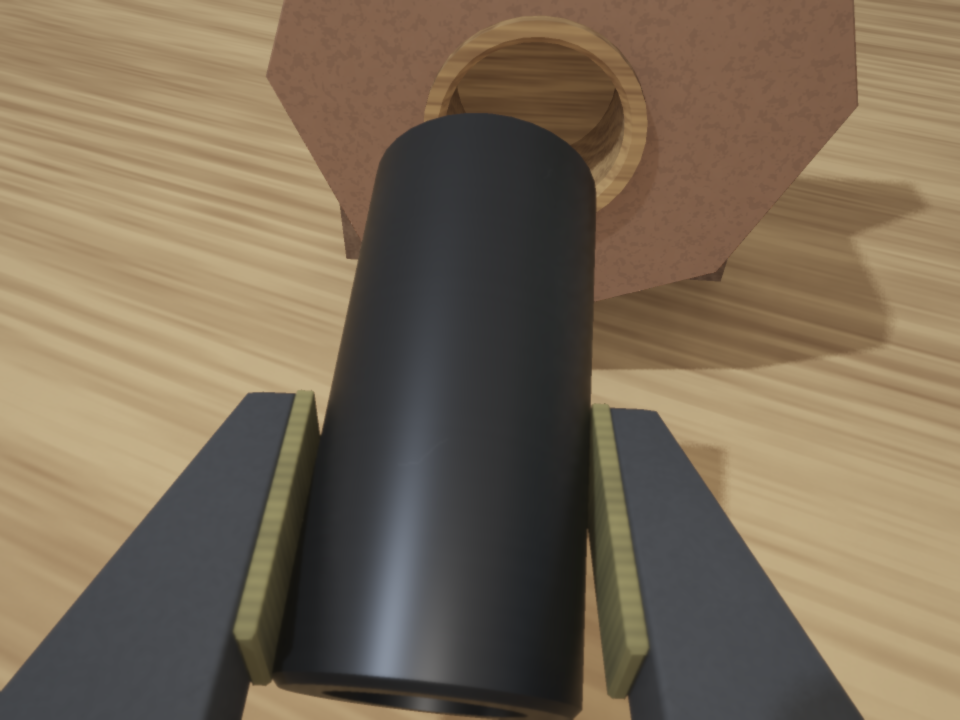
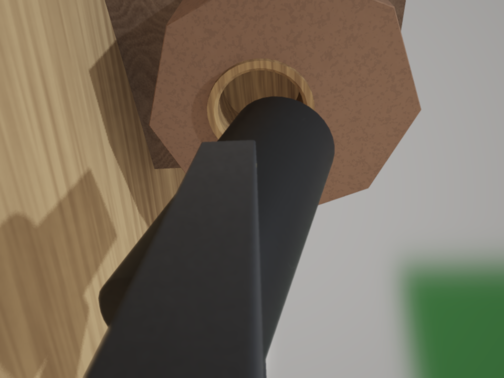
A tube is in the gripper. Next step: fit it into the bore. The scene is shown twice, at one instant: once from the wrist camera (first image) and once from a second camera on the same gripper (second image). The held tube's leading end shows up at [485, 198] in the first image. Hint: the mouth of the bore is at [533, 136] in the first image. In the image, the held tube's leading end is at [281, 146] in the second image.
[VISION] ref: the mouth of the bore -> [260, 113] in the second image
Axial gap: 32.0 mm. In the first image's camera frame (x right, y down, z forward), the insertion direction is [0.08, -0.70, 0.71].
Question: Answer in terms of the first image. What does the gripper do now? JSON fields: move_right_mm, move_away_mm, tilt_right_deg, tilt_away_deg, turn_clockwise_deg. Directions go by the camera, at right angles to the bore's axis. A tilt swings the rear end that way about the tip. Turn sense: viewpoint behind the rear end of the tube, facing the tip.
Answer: {"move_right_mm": 6.6, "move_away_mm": 6.7, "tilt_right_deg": 1, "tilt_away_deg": -18, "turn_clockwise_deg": 0}
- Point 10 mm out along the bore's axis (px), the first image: [532, 165]
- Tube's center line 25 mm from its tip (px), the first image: [466, 358]
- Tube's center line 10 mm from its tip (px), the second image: [270, 165]
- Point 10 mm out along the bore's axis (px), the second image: [260, 127]
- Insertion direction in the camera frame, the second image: [0.04, -0.64, 0.77]
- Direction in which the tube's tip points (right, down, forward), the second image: [0.34, -0.60, 0.72]
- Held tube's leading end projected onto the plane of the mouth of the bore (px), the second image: [278, 95]
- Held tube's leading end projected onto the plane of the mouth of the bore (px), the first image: [497, 96]
